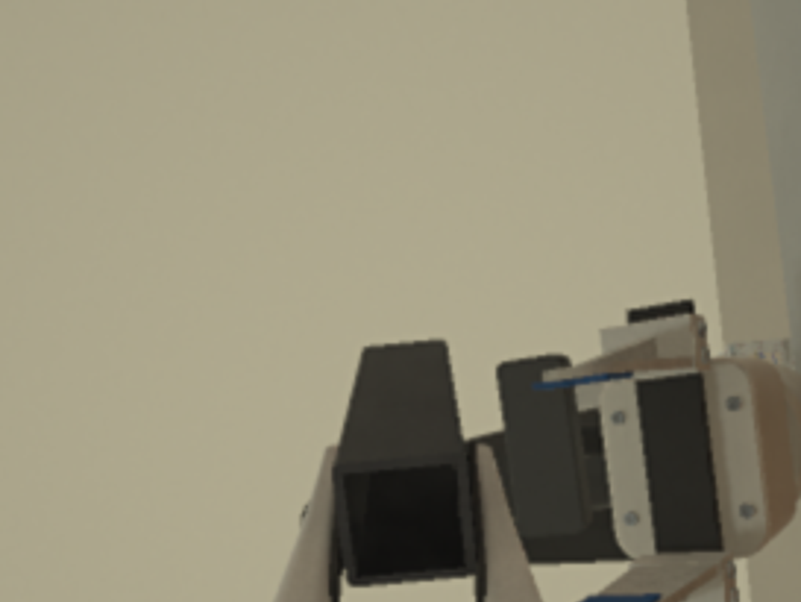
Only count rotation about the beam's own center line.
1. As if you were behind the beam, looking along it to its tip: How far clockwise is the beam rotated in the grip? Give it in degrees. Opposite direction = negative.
-6
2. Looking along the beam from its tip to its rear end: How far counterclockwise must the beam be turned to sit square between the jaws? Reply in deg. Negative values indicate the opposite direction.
6
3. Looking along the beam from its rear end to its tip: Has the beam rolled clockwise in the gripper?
No
